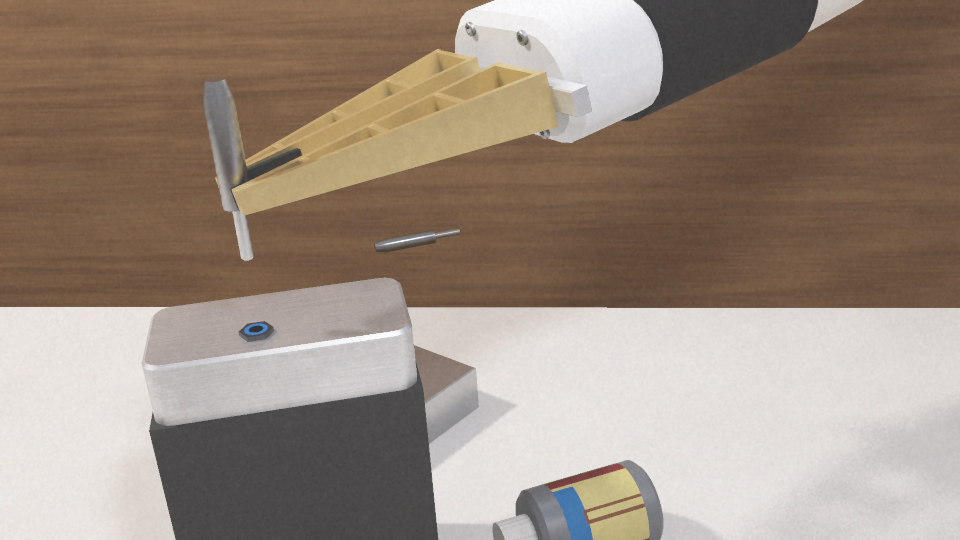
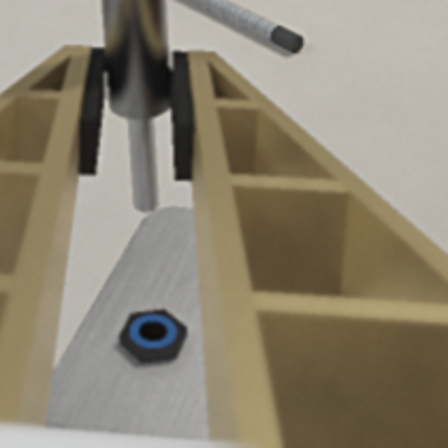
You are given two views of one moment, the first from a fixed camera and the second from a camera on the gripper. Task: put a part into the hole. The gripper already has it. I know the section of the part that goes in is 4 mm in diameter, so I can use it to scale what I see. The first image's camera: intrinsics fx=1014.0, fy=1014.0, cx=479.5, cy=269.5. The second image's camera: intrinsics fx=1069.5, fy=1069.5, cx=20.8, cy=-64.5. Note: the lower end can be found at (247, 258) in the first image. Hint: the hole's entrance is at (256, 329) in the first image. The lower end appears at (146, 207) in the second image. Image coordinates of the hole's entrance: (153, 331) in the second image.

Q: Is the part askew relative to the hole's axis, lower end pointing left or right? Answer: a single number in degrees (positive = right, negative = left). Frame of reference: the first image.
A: +0.3
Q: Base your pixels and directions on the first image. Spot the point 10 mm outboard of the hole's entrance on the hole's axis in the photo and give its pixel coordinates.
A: (251, 301)
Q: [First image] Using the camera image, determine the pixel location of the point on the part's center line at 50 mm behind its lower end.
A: (219, 104)
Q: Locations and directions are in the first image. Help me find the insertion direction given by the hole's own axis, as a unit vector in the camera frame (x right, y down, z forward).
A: [0.06, 0.90, 0.44]
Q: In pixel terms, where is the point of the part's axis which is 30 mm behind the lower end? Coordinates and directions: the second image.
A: (135, 29)
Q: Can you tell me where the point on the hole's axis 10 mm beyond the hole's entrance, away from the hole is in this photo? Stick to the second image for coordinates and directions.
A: (150, 281)
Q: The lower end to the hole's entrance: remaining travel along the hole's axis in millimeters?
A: 24.9 mm
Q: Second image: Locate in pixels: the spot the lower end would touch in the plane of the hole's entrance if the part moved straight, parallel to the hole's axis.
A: (154, 337)
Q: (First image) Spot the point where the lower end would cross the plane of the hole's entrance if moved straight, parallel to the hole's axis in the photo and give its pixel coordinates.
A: (259, 327)
